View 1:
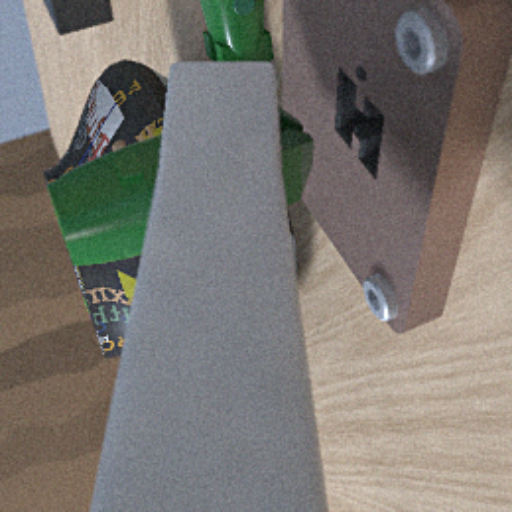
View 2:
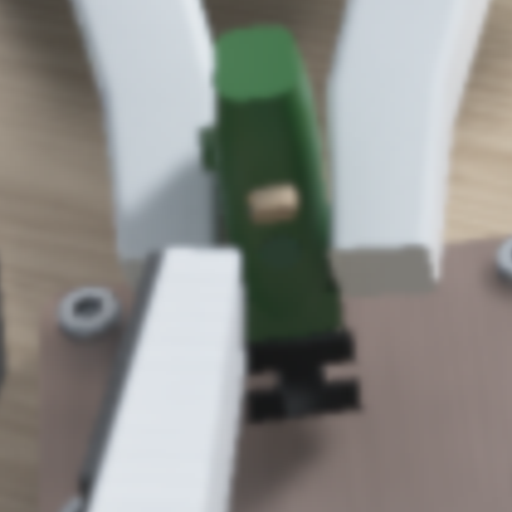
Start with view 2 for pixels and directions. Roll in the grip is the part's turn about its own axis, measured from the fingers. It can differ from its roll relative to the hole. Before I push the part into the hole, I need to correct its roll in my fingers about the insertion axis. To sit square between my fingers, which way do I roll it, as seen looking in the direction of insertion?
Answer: Clockwise
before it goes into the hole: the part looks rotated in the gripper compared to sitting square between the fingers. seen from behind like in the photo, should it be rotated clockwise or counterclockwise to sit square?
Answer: clockwise
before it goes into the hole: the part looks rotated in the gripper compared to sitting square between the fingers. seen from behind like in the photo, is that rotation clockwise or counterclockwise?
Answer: counterclockwise
